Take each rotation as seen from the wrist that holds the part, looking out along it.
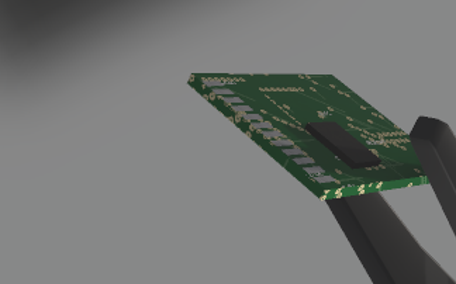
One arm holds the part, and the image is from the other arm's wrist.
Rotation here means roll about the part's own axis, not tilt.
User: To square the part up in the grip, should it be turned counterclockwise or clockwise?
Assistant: Clockwise
